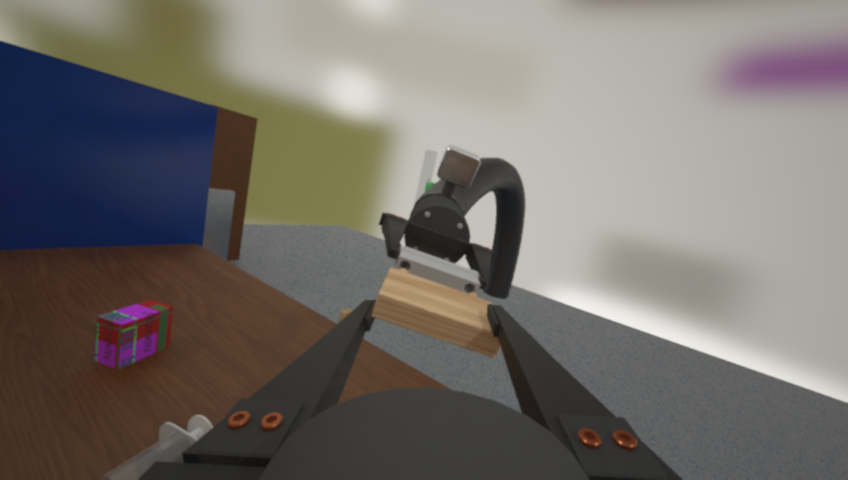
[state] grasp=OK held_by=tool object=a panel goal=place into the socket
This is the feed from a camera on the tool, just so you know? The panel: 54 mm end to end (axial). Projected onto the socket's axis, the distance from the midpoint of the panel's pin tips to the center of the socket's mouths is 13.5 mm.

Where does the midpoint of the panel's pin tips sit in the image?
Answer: x=437, y=284

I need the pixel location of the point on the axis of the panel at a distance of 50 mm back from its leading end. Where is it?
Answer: x=438, y=322

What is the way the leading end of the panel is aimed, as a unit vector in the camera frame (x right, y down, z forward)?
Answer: [0.04, -0.22, 0.97]

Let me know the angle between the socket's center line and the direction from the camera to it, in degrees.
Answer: 20°

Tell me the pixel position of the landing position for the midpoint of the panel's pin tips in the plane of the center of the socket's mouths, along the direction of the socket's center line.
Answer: x=437, y=277

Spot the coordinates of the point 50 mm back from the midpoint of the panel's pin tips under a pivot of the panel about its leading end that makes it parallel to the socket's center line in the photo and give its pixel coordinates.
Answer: x=437, y=322

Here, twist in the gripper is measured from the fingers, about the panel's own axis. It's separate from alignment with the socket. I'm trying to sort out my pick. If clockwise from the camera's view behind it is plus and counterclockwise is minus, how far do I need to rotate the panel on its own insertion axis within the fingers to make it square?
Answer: -18°

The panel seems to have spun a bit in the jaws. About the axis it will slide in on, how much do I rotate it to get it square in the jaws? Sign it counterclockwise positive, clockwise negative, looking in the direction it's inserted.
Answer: 18°
